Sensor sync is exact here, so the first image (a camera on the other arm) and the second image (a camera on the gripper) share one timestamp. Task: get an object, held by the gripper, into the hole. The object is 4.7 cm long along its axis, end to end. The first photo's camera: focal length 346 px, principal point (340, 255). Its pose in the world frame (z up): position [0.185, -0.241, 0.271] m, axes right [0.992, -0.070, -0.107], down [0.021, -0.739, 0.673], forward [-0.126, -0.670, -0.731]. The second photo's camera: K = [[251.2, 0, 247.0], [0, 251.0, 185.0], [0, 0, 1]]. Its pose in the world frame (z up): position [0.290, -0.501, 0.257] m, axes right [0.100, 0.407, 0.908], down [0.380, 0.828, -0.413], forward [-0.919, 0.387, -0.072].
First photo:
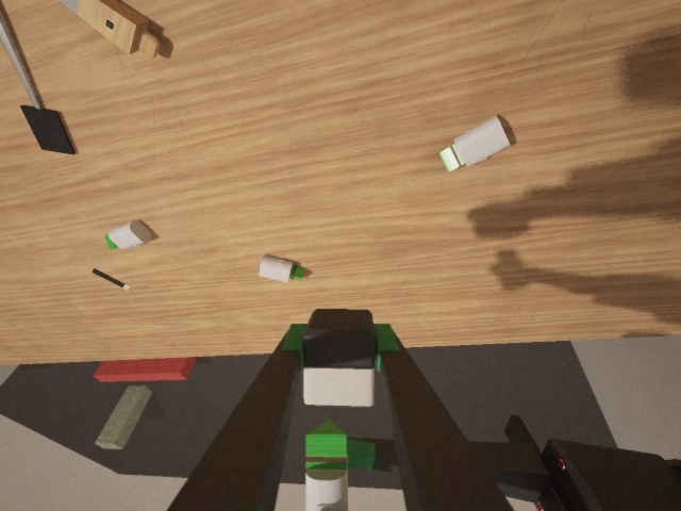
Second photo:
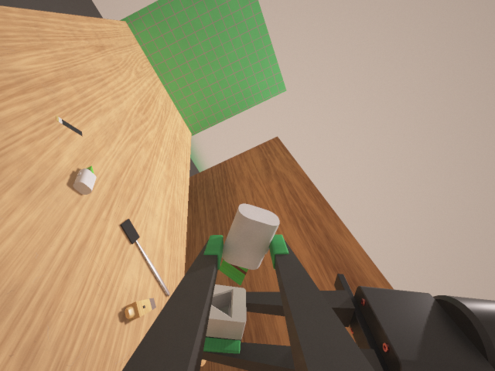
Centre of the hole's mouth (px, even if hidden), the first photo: (340, 385)
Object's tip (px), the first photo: (326, 429)
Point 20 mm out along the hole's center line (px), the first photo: (340, 427)
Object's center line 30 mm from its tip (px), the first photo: (327, 500)
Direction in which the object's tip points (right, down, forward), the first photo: [-0.01, -1.00, 0.03]
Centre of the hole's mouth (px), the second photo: (222, 301)
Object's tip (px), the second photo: (233, 274)
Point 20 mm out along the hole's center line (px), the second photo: (226, 276)
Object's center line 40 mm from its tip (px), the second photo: (255, 223)
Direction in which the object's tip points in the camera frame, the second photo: [-0.34, 0.87, 0.36]
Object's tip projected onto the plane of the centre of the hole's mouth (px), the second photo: (229, 295)
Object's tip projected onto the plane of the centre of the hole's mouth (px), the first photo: (326, 389)
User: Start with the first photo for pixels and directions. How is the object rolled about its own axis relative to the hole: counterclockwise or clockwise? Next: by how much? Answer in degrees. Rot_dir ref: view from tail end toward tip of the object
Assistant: 0°
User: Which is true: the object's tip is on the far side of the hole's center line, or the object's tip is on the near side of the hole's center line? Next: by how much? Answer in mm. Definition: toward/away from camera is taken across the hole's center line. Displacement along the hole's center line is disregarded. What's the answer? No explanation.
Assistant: Near side, 4 mm
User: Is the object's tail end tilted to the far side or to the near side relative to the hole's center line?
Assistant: Near side
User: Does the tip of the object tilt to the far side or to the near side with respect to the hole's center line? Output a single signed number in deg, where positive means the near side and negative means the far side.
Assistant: -9
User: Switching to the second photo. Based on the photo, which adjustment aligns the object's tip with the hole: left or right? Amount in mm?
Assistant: Left, 4 mm
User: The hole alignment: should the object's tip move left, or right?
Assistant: Left
